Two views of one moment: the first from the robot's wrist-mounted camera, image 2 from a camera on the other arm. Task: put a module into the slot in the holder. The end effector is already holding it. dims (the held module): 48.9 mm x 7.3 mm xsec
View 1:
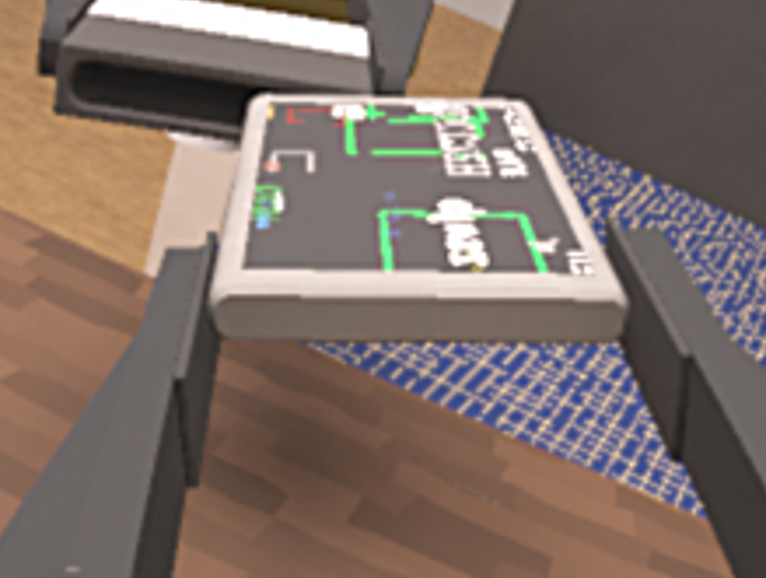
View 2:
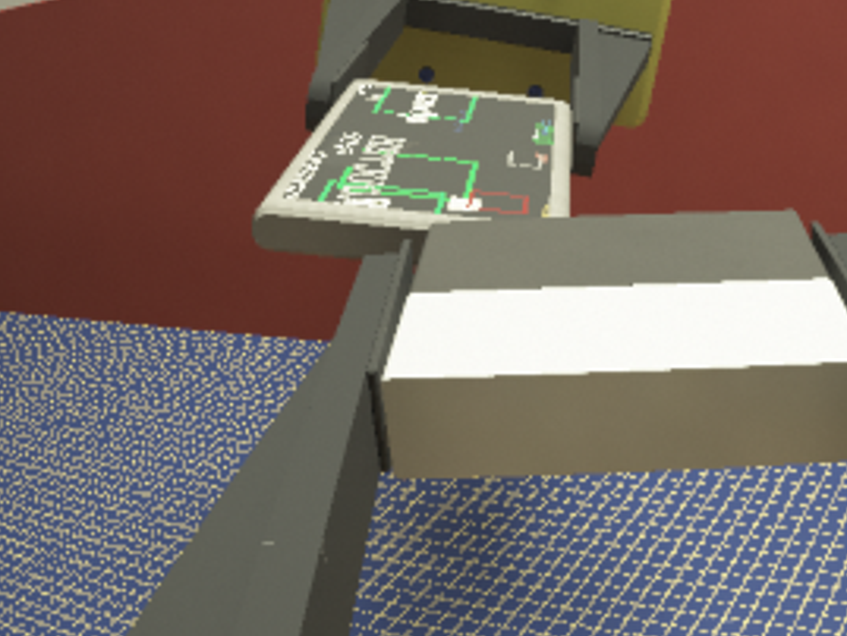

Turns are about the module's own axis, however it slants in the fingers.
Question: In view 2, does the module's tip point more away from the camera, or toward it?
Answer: Toward
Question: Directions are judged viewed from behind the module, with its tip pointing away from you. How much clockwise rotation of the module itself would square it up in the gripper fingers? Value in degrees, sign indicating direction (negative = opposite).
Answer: -4
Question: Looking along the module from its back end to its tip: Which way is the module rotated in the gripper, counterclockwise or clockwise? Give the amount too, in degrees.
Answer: Clockwise, 4°
